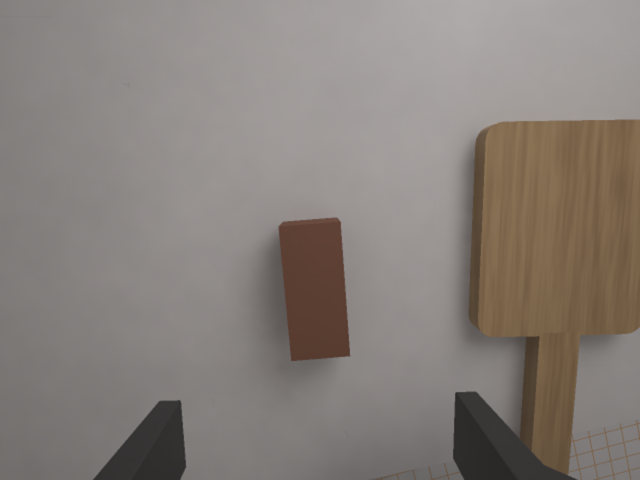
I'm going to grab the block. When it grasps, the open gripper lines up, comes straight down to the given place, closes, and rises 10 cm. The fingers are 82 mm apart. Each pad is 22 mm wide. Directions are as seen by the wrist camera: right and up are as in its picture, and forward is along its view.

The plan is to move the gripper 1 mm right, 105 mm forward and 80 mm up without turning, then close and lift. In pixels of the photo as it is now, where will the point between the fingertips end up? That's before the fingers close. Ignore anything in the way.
(321, 202)

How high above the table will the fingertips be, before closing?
15 mm

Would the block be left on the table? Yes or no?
Yes

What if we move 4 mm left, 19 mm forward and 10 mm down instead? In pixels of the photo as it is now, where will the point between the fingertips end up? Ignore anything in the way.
(309, 430)

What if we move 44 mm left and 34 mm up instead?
(175, 318)

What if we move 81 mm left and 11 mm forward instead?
(74, 413)
